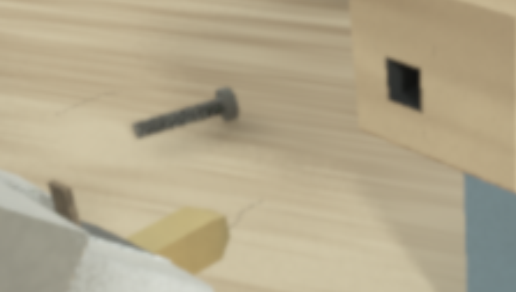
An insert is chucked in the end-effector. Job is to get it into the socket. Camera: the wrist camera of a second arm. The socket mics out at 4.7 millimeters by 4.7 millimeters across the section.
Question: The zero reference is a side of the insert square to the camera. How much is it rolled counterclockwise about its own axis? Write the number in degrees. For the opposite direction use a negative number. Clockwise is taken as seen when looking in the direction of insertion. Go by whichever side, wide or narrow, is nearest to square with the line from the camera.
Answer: -34

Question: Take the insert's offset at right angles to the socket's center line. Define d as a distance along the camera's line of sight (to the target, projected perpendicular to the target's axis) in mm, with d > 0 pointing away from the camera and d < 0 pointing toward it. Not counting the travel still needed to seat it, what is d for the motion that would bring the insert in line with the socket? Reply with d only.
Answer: -5.2

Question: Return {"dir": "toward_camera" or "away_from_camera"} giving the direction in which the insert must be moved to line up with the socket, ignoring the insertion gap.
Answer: {"dir": "toward_camera"}

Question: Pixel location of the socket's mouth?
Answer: (403, 84)

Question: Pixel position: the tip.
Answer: (221, 222)

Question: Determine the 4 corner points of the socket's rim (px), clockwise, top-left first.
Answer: (384, 55), (420, 68), (422, 113), (387, 100)

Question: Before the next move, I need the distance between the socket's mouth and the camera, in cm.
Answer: 12.5 cm

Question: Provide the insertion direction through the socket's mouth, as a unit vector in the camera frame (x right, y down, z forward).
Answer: [0.71, -0.43, 0.56]

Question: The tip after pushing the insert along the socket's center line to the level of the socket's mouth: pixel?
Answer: (390, 132)

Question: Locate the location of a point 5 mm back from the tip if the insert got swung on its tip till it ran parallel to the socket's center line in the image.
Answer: (177, 246)
